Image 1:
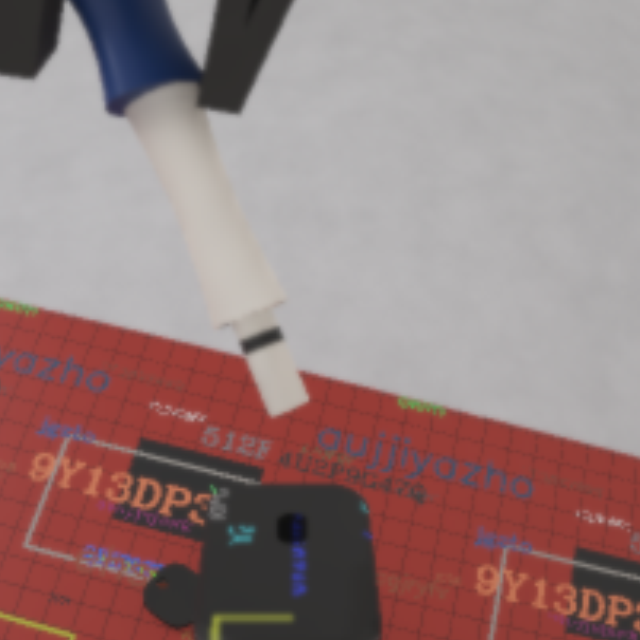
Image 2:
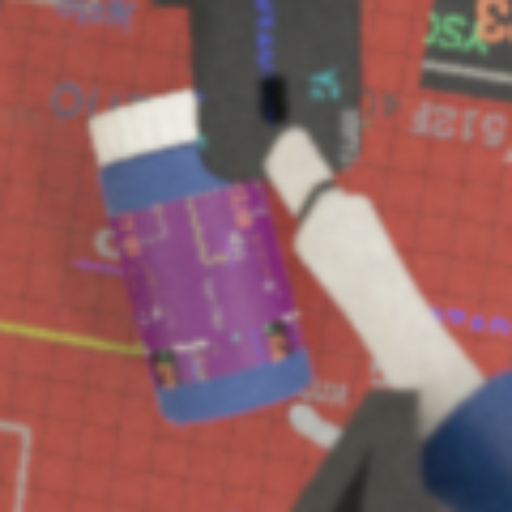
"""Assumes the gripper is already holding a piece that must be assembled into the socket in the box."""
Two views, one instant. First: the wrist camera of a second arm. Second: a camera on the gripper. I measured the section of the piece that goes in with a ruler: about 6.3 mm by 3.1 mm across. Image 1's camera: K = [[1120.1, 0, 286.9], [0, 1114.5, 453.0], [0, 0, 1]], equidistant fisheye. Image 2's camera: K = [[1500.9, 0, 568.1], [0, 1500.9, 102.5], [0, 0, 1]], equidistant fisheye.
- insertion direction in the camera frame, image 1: [0.00, 0.87, 0.48]

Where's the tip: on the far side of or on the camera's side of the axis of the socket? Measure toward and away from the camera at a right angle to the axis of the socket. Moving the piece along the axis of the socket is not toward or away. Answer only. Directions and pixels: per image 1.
camera's side

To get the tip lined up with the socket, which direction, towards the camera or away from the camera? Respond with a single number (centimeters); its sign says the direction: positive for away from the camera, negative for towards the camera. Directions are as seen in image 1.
0.27
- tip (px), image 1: (290, 408)
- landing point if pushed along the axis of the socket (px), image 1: (290, 540)
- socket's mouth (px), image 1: (292, 528)
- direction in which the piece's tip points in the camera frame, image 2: [-0.55, -0.69, 0.47]
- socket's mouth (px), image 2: (273, 99)

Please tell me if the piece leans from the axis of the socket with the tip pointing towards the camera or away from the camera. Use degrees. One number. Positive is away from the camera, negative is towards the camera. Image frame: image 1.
-23.6

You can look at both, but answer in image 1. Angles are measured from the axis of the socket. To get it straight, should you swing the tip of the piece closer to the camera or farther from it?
farther

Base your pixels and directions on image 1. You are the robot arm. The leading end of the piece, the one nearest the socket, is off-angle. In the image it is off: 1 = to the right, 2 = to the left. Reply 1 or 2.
1

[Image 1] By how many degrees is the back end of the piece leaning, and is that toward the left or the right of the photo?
22.4°, toward the left.
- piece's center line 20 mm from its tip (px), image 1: (218, 236)
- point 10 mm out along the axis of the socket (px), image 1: (292, 453)
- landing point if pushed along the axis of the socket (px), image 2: (275, 78)
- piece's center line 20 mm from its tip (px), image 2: (376, 294)

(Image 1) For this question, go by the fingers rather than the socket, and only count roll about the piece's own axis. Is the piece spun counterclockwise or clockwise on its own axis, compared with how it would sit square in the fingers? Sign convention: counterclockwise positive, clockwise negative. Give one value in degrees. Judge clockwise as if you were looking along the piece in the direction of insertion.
-34.2
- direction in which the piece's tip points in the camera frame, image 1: [0.38, 0.92, 0.09]

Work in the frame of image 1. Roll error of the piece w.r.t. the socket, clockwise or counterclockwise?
clockwise
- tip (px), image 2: (284, 150)
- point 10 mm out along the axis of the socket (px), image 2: (278, 140)
